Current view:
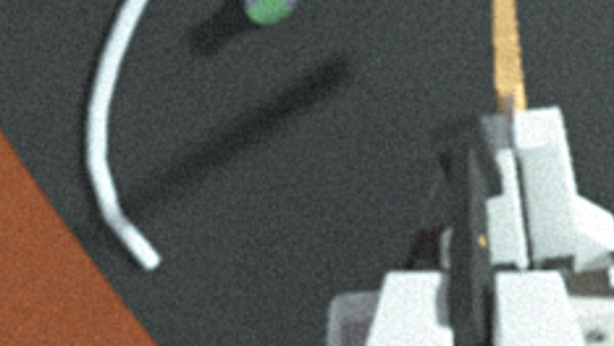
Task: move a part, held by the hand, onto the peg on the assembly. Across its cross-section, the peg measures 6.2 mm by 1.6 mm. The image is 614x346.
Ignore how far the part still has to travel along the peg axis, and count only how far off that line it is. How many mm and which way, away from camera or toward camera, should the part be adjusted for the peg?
1.7 mm toward the camera.
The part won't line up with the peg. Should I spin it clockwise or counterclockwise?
Spin it 12° clockwise.
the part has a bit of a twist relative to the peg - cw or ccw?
ccw
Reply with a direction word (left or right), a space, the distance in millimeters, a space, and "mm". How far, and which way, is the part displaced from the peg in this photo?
left 7.9 mm
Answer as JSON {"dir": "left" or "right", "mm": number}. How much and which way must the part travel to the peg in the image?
{"dir": "right", "mm": 7.9}
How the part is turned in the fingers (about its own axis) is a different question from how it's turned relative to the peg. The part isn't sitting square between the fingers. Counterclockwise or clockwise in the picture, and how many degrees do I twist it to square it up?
Clockwise, 20°
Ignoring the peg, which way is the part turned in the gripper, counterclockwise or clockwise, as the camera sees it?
It's turned counterclockwise in the gripper.
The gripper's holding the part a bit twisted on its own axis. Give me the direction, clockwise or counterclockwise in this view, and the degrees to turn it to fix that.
Clockwise, 20°
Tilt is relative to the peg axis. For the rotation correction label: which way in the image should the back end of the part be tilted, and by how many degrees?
Left, 2°
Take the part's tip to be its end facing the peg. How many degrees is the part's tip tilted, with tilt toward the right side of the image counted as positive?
-2°
